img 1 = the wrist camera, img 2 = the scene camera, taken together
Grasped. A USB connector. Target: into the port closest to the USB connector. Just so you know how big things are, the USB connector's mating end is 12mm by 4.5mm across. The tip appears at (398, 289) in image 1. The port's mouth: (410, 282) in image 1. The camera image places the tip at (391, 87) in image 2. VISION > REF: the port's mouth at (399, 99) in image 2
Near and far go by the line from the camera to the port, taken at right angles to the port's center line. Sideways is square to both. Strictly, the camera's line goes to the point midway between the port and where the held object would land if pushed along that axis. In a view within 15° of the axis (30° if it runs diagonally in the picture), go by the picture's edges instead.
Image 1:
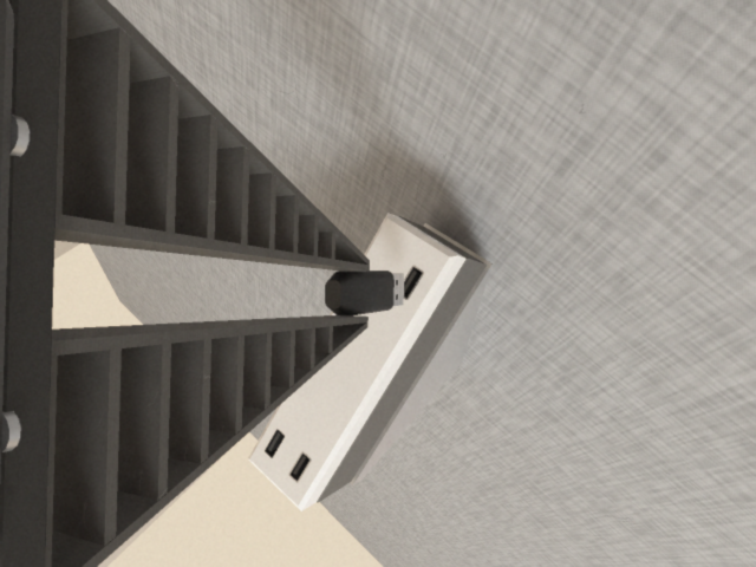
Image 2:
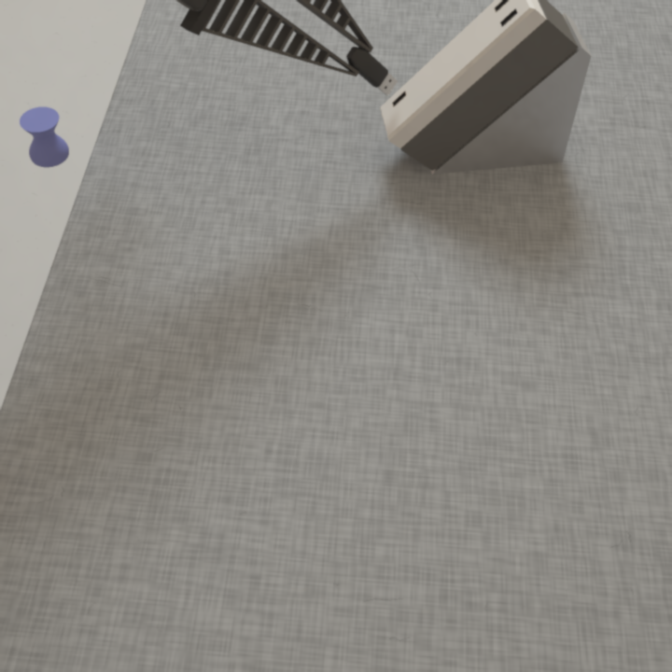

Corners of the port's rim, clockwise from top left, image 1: (413, 266), (423, 272), (407, 299), (397, 292)
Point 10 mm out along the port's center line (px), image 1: (400, 281)
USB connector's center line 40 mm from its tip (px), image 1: (338, 294)
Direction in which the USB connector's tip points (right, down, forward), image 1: [0.50, -0.05, 0.86]
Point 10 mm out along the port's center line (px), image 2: (389, 91)
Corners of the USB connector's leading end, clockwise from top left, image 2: (394, 79), (398, 81), (388, 96), (384, 94)
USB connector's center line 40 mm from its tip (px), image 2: (354, 54)
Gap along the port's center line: 0.0106 m
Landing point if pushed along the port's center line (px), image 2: (401, 95)
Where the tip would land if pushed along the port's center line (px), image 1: (408, 290)
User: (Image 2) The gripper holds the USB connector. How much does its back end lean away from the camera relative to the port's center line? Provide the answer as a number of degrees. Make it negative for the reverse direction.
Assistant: -5
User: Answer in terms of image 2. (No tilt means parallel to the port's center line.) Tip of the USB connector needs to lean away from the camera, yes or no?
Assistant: No
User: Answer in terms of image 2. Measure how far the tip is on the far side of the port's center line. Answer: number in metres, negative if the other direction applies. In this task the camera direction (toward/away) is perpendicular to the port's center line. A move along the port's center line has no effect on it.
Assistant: -0.0001
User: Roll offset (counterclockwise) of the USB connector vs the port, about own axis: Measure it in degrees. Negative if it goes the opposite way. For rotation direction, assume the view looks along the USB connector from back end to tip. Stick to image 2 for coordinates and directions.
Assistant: 31
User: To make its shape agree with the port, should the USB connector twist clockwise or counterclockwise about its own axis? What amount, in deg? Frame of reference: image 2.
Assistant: Clockwise, 31°
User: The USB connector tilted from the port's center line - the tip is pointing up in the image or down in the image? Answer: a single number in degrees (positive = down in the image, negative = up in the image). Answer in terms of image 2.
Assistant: 5
